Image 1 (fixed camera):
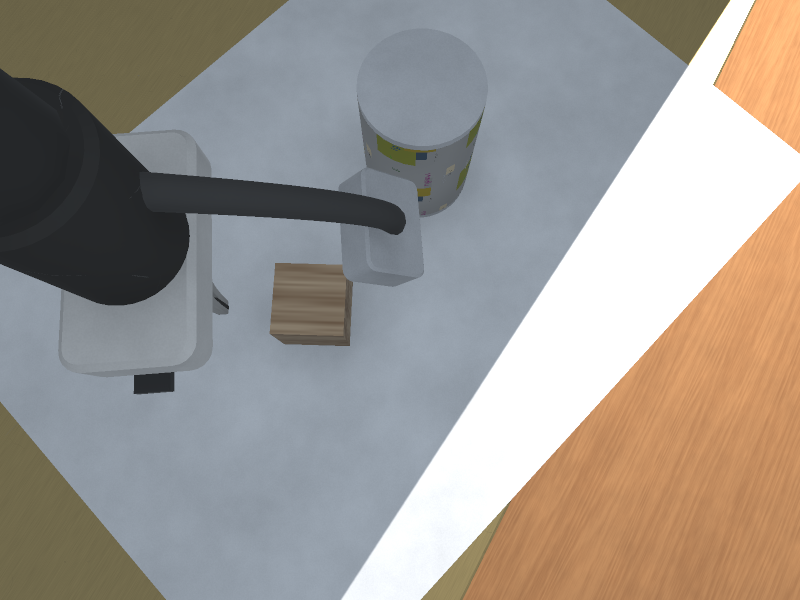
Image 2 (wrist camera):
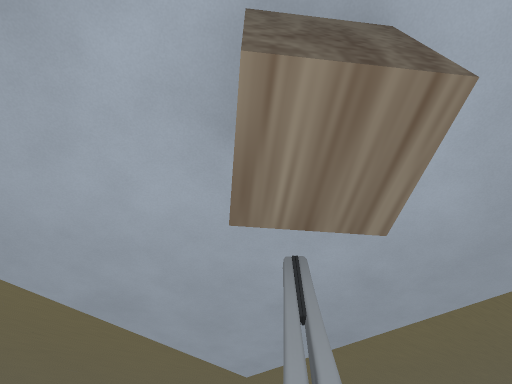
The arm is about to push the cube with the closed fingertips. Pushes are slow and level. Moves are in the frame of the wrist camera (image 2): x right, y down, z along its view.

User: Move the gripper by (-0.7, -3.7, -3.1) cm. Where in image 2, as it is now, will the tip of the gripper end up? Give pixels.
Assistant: (283, 162)

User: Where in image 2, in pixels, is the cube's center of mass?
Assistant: (315, 120)

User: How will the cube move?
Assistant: It slides, and turns clockwise by about 10° (seen from above).

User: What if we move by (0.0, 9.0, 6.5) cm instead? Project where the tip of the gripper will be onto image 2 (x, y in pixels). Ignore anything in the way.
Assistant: (280, 379)

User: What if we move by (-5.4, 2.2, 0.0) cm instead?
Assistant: (161, 314)

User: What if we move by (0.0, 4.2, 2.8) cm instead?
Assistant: (287, 331)

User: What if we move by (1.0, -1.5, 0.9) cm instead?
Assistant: (313, 220)

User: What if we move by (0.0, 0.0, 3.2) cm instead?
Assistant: (286, 245)

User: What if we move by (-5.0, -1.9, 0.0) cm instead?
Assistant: (171, 214)

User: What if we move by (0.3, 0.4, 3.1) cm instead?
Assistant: (291, 254)
